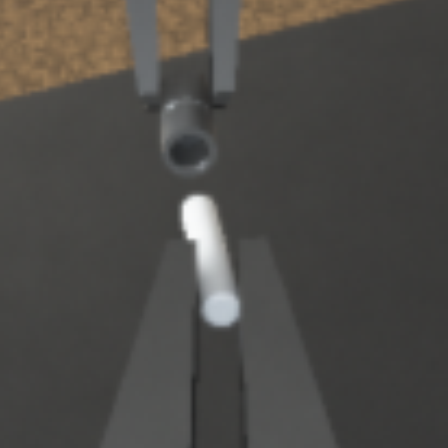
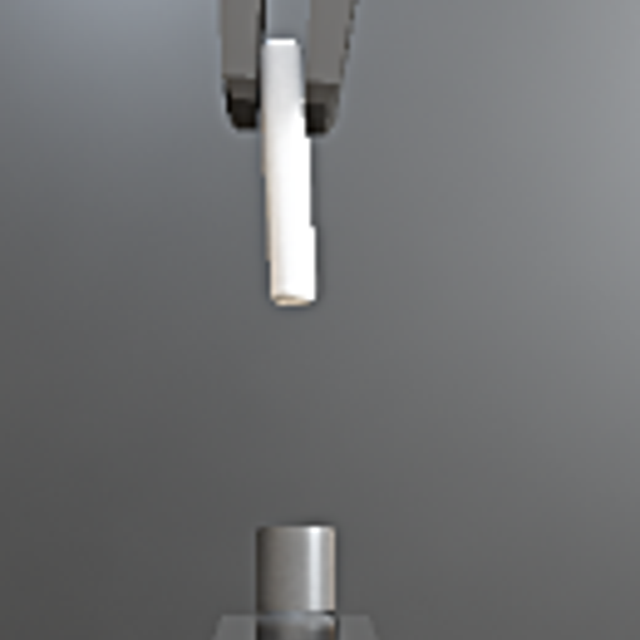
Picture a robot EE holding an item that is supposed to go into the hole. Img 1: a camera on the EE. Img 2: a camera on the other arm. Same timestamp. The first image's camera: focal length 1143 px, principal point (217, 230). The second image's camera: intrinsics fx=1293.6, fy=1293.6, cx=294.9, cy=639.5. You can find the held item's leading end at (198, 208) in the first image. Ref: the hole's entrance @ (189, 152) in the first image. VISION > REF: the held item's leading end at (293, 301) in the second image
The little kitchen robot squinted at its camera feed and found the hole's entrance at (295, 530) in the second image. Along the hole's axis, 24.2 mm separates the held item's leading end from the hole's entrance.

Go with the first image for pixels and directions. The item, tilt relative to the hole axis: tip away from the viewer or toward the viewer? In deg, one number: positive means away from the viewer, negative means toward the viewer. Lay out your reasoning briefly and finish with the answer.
If it were straight, the item would be seen about 32° from end-on
It's seen about 28° from end-on
Its back end leans 32 - 28 = 4° toward the viewer, so its tip points away from the viewer
=> 4

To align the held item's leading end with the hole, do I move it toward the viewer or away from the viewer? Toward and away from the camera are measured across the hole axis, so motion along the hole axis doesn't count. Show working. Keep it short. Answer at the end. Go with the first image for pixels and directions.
The first image: tip at (198, 208), hole at (189, 152)
The second image: tip at (293, 301), hole at (295, 530)
Let g be the gap along the axis, d the offset away from the first image's camera, and s the offset to the right in the first image
s ≈ 0.5 mm
In the first image it looks 7.9 mm out along the axis: 0.49 g + 0.87 d = 7.9
In the second image it looks 24.6 mm out along the axis: 0.99 g - 0.11 d + 0.01 s = 24.6
Solving: g = 24.3 mm, d = -4.6 mm
=> away
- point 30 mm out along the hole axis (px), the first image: (199, 258)
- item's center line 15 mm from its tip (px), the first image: (211, 262)
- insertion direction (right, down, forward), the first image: [-0.07, -0.54, 0.84]
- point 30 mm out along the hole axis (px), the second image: (295, 261)
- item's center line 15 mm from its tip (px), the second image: (285, 160)
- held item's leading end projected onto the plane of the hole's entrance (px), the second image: (293, 525)
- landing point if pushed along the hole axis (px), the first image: (190, 127)
